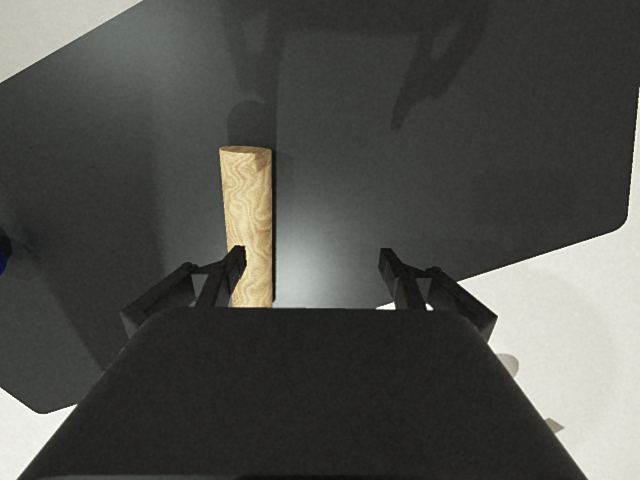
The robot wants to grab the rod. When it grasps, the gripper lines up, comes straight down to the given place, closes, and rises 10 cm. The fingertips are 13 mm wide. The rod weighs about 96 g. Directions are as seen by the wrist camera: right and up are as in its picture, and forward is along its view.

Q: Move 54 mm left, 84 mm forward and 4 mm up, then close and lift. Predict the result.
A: It's held firmly, and lifts cleanly.

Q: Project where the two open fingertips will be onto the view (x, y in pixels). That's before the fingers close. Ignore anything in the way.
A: (211, 245) and (298, 247)

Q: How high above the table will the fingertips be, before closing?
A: 5 mm

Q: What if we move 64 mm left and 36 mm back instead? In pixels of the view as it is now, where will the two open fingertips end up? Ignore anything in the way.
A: (81, 260) and (256, 262)

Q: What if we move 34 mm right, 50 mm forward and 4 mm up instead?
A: (308, 245) and (409, 247)
